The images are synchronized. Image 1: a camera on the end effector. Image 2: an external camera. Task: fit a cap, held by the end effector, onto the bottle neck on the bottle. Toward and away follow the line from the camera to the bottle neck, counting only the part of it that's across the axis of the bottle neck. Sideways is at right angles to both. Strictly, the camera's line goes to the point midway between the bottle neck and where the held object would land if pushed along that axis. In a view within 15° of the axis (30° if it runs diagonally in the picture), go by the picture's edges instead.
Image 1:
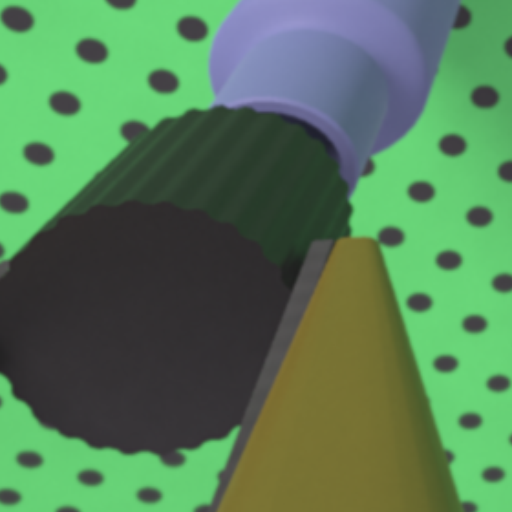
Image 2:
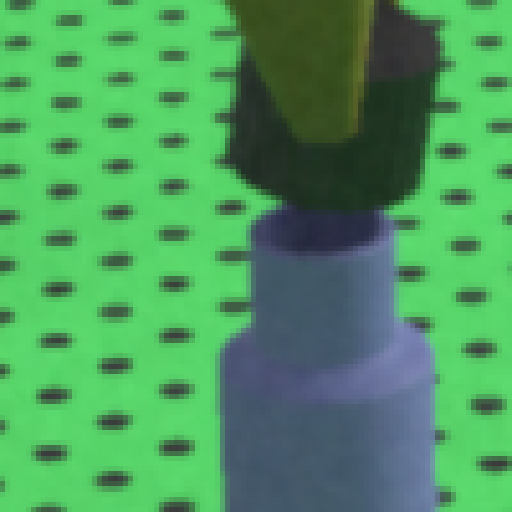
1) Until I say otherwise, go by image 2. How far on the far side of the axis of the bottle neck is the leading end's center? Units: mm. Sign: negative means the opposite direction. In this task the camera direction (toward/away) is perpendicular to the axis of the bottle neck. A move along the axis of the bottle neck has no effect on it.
1.7

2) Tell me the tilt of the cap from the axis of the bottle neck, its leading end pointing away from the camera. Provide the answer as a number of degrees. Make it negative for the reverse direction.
3

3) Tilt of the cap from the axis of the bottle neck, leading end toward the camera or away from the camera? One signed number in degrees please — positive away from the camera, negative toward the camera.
3

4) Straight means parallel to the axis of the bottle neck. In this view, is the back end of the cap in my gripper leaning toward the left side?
No

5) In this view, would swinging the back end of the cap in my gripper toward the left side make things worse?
No
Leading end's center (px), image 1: (229, 215)
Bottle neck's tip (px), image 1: (272, 168)
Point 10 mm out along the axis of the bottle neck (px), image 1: (240, 227)
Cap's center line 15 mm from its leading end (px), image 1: (167, 301)
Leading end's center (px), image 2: (323, 166)
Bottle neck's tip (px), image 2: (321, 227)
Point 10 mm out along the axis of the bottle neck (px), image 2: (319, 158)
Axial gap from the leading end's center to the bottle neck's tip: 8.1 mm
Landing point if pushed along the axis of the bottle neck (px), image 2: (325, 221)
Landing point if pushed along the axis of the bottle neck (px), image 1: (256, 167)
